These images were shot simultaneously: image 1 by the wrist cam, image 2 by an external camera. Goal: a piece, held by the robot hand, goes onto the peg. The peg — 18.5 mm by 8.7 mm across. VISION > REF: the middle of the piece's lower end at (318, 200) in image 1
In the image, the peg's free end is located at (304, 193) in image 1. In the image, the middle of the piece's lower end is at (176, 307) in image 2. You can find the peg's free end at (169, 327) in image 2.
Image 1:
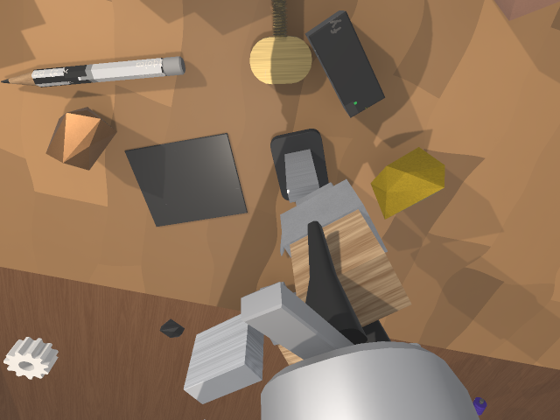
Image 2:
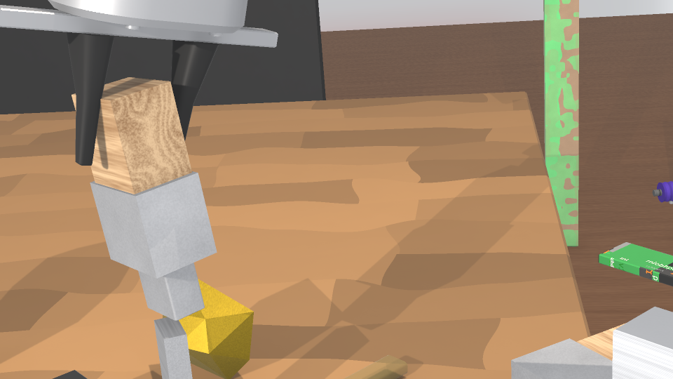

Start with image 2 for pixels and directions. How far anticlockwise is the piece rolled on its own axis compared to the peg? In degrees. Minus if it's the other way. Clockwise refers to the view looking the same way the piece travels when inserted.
+18

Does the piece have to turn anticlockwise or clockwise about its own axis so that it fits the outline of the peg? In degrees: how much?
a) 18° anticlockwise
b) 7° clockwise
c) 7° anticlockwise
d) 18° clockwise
d

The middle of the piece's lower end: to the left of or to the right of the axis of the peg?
Right

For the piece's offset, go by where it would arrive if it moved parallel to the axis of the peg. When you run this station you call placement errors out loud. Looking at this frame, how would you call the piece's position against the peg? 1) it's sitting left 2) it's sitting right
2

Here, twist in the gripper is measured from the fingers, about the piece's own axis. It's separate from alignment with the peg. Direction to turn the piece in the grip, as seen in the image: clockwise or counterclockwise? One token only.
counterclockwise

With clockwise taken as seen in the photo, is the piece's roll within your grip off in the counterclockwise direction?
No

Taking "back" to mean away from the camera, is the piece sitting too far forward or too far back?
too far back

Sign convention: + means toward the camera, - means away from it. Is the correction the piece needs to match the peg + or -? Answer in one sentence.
The correction is +.

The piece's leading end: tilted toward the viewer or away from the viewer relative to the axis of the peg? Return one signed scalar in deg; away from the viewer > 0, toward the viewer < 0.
-2

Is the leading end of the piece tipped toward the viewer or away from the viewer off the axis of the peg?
Toward

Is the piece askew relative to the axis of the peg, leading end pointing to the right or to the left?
Right
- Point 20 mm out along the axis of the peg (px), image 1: (306, 210)
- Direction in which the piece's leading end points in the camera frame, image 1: [-0.04, -0.41, 0.91]
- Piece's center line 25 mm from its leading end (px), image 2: (161, 248)
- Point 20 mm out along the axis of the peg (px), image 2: (163, 279)
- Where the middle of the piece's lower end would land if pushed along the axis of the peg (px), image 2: (177, 317)
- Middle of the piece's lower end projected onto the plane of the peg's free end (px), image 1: (317, 197)

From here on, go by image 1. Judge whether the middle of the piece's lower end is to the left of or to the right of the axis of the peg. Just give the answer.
Right

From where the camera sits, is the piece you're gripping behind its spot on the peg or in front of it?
Behind

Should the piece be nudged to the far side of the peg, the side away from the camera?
No
